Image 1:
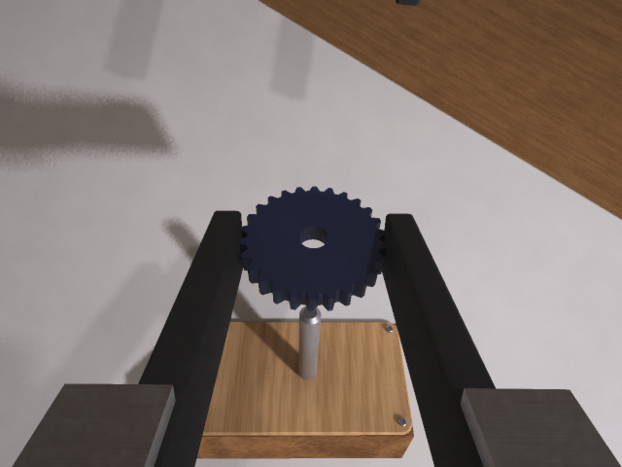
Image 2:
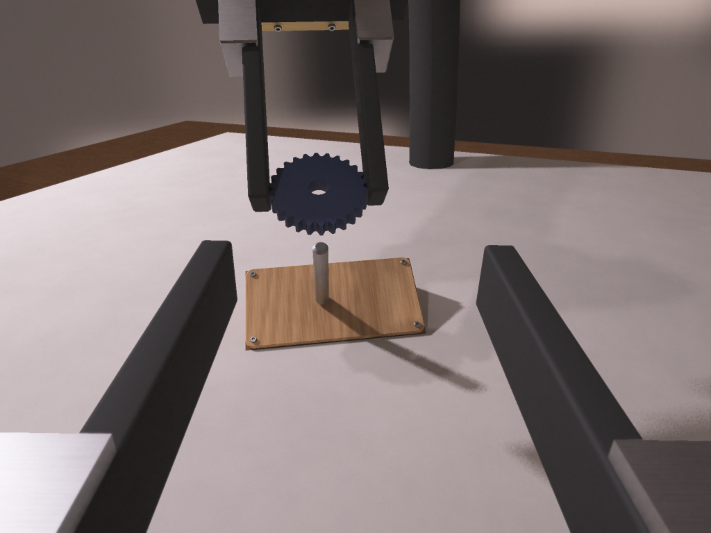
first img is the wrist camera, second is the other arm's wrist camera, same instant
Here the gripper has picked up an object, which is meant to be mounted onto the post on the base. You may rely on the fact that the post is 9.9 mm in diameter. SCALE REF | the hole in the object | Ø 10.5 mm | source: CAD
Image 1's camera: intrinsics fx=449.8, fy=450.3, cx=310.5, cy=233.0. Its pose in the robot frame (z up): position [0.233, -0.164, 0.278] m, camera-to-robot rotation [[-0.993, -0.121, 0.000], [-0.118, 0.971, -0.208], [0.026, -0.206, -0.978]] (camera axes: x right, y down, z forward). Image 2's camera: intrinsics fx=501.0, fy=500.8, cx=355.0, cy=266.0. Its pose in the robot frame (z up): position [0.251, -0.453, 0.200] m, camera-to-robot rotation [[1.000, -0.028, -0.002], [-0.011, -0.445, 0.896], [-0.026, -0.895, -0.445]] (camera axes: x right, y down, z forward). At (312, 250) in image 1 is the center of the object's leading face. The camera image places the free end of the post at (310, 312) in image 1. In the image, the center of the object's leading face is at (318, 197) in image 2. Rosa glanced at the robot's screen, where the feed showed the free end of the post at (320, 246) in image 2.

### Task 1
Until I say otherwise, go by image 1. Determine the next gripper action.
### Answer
It's lined up and straight, so guide it straight on.
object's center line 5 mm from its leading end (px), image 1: (313, 241)
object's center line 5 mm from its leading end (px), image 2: (318, 190)
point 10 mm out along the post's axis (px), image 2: (320, 236)
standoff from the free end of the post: 44.4 mm
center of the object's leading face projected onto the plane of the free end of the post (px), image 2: (320, 246)
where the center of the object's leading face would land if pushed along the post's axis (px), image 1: (310, 312)
